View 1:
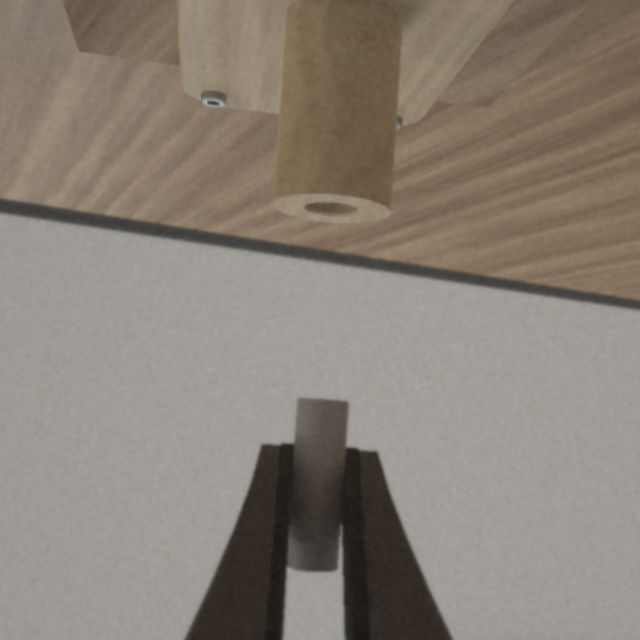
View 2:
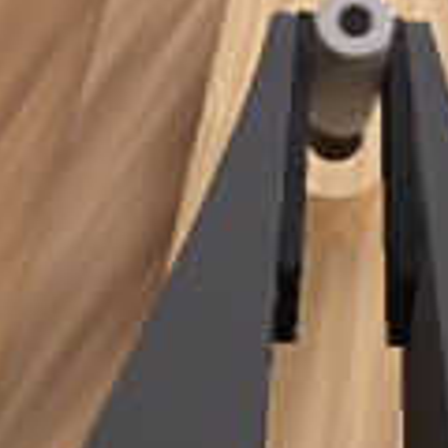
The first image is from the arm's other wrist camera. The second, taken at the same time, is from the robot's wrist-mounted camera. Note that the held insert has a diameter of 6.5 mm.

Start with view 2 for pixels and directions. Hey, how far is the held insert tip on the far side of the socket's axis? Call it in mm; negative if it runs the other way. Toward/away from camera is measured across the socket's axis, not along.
-6.0
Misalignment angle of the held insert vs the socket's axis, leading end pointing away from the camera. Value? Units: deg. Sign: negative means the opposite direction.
1
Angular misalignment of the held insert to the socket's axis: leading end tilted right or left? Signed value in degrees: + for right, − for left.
0
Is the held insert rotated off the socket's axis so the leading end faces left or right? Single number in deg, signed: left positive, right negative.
0
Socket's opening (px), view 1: (332, 209)
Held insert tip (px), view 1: (323, 400)
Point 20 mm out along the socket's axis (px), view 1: (322, 360)
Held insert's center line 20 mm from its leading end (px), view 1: (312, 561)
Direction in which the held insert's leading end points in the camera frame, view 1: [0.07, -1.00, 0.04]
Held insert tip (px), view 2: (341, 105)
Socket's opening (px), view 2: (334, 134)
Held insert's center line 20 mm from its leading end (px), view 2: (354, 25)
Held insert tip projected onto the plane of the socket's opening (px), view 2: (330, 182)
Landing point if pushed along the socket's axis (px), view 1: (336, 198)
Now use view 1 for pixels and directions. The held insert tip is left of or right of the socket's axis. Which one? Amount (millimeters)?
Right, 0.4 mm
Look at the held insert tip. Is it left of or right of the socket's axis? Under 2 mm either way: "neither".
neither
